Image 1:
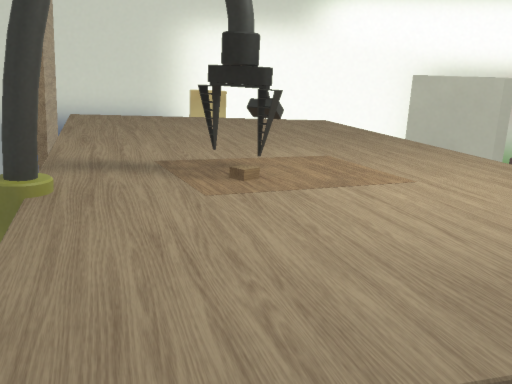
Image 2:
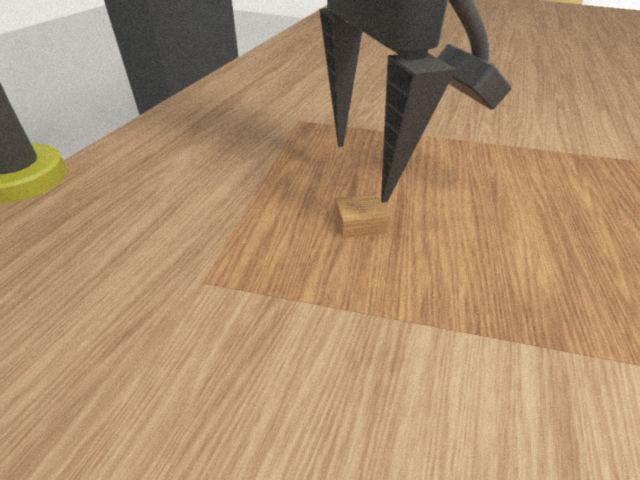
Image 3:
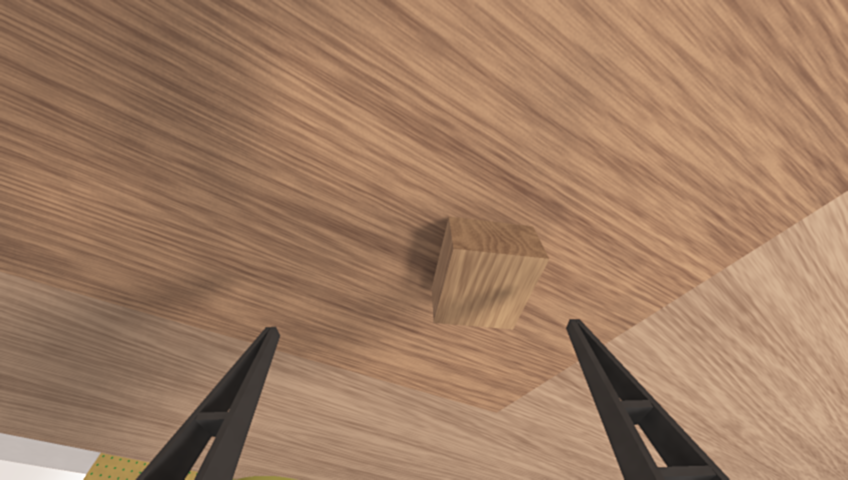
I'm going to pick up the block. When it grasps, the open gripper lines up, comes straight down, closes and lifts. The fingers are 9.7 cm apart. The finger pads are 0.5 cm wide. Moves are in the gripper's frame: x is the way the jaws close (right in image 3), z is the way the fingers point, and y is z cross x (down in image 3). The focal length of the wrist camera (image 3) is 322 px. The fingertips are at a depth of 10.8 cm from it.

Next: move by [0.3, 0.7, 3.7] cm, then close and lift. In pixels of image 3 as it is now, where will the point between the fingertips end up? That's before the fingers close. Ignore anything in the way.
[428, 266]

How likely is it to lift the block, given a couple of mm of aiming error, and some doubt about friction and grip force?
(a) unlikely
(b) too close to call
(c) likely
c
